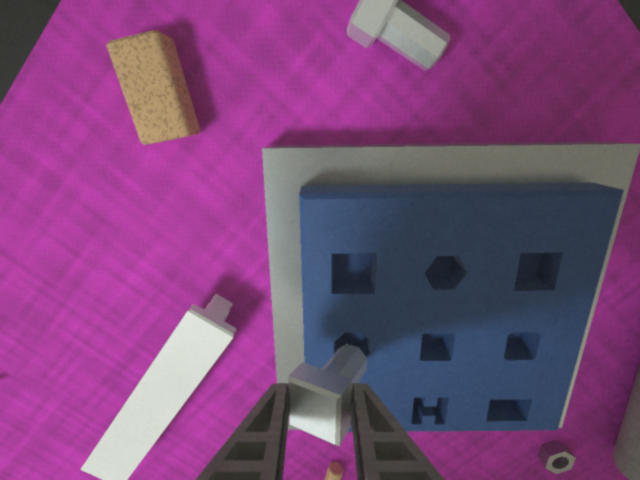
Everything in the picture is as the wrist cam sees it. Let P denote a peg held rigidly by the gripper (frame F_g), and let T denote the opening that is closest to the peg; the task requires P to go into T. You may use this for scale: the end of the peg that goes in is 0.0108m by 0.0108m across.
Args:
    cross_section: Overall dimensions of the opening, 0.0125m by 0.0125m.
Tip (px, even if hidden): [352, 358]
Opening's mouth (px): [352, 348]
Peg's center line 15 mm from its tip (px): [334, 383]
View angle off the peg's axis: 39°
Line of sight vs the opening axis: 37°
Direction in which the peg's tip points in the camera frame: [0.47, -0.23, 0.85]
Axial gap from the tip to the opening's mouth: 3 mm
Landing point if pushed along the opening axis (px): [352, 352]
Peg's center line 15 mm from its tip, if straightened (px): [357, 390]
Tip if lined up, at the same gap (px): [353, 354]
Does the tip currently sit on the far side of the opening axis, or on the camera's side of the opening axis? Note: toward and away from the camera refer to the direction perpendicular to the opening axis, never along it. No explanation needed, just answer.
Far side
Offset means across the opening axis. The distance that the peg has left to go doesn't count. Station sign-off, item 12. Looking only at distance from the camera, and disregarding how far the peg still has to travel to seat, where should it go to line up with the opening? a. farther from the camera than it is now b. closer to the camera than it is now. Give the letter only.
b
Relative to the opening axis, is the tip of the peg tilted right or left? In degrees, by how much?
27° right
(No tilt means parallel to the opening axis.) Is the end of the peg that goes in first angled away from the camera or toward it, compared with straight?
away
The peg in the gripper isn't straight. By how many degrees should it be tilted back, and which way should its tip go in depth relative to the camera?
8°, tip toward the camera
